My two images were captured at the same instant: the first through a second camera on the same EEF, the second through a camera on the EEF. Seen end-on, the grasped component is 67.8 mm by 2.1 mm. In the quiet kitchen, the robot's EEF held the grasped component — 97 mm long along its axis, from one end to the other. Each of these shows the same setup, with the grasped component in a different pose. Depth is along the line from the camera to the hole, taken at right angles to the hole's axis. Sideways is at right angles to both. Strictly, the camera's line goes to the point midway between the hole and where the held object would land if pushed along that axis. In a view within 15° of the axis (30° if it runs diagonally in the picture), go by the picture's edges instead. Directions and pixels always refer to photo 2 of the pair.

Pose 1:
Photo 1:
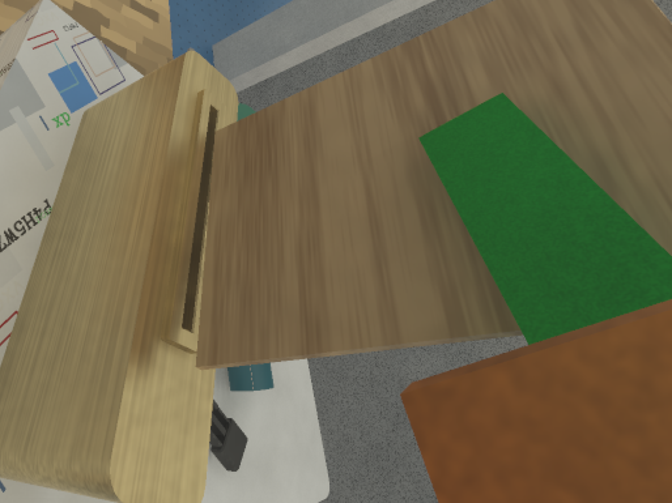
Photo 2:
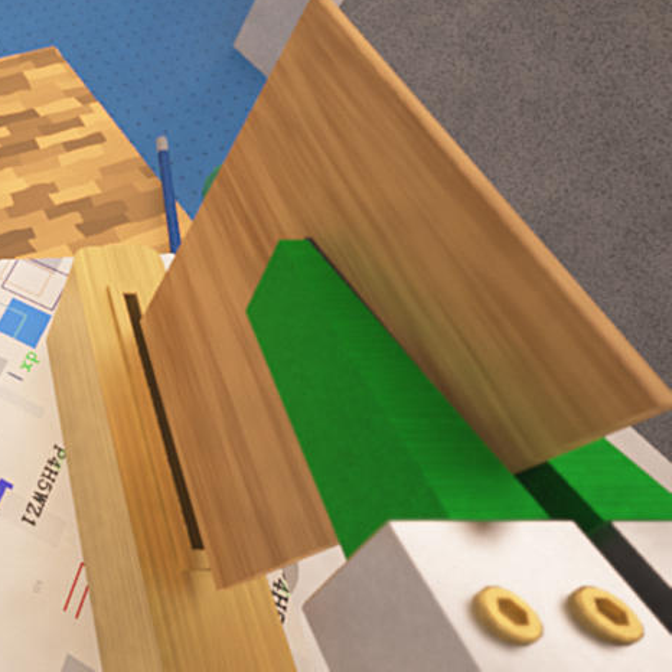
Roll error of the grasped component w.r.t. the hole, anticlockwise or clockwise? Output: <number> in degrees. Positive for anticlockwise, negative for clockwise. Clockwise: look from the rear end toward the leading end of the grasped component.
-1
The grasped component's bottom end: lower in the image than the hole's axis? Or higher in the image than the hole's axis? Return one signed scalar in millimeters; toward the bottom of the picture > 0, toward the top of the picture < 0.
9.6
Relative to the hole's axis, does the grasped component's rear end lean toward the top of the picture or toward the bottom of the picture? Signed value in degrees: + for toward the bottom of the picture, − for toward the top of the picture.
-3
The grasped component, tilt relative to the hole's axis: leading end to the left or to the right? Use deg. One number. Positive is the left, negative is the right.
0
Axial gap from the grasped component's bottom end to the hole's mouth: 2.8 mm

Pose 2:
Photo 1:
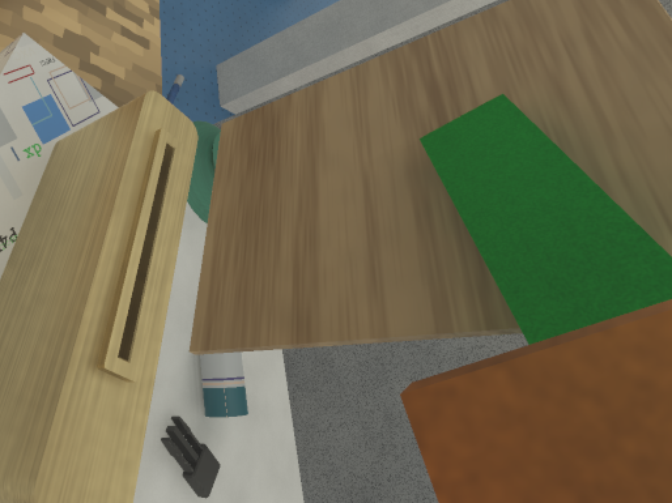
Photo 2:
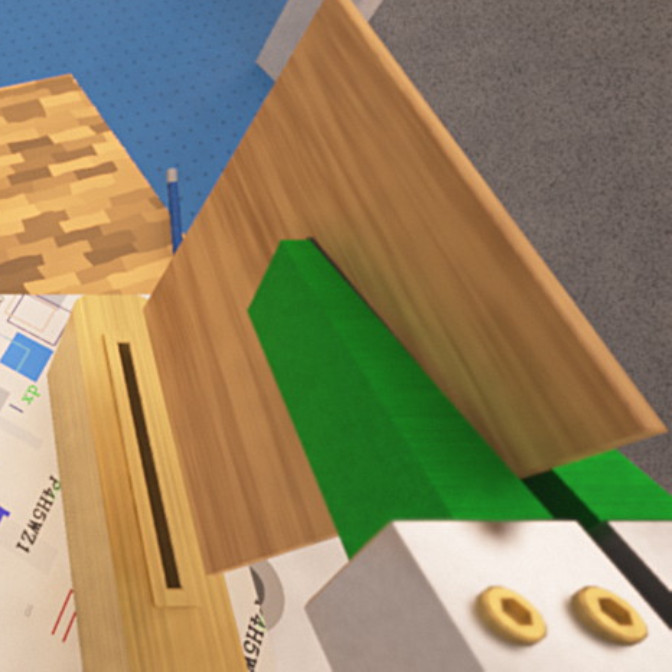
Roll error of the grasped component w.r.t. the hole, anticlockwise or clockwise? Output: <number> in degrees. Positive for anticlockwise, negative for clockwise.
0
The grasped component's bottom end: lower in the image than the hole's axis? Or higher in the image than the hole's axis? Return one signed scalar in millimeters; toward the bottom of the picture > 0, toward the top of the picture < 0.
0.6
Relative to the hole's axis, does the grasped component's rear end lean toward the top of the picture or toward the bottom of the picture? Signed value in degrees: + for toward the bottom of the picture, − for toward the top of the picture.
0
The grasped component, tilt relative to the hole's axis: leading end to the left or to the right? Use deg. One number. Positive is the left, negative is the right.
0
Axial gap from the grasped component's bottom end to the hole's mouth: 22.8 mm

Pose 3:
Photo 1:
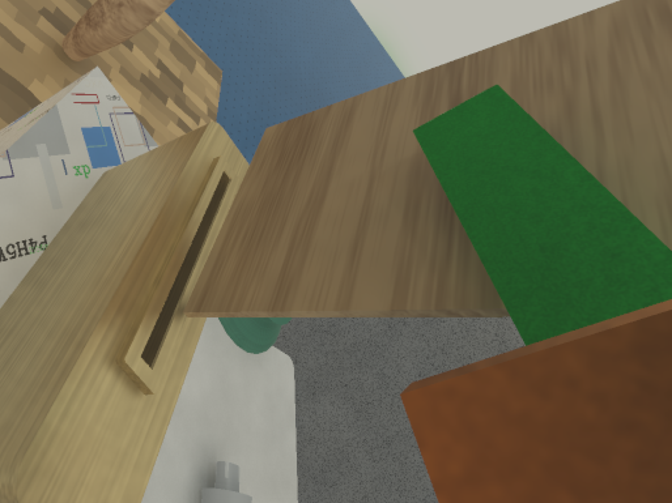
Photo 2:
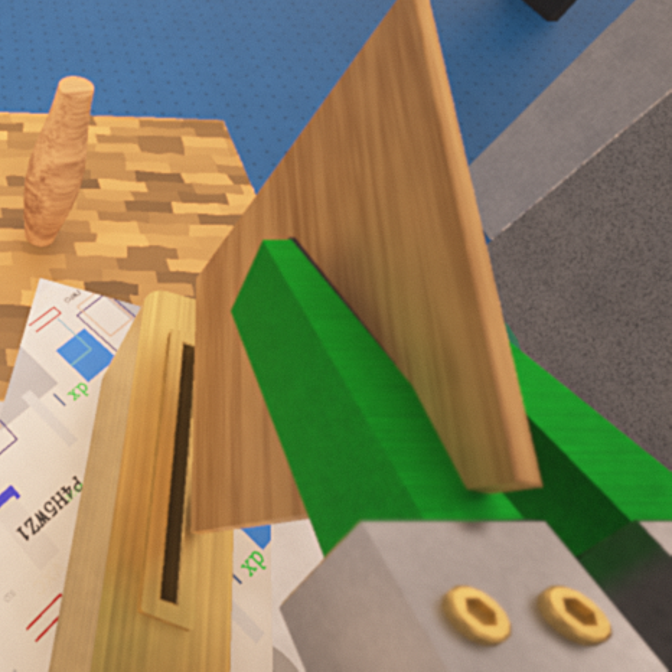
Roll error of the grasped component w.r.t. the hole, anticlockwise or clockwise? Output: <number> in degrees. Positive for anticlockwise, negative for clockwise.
6
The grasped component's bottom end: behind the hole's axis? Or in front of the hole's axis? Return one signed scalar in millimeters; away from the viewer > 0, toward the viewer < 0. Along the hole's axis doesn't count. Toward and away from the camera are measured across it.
12.7
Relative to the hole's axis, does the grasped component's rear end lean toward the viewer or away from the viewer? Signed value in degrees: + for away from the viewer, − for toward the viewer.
-11
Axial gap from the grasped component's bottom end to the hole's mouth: 7.6 mm
